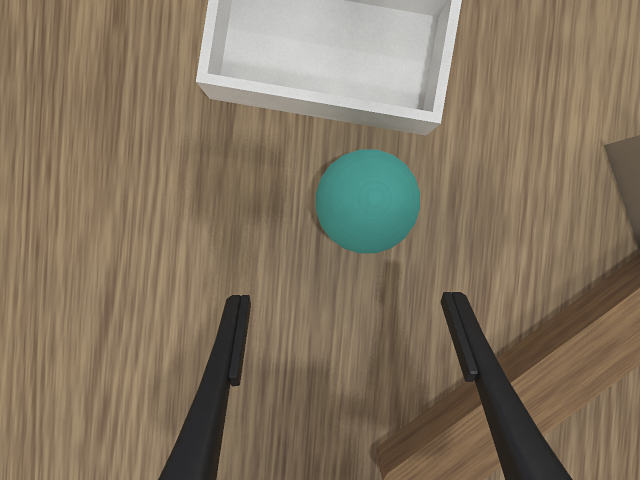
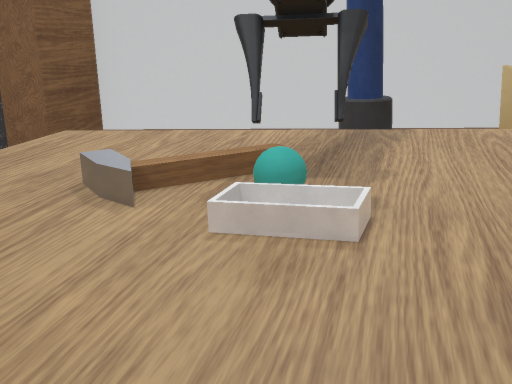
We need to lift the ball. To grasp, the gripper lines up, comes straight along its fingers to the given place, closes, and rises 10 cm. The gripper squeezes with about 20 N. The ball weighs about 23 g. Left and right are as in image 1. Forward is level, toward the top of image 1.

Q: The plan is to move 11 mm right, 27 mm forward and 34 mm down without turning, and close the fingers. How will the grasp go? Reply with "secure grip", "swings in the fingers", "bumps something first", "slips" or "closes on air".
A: secure grip
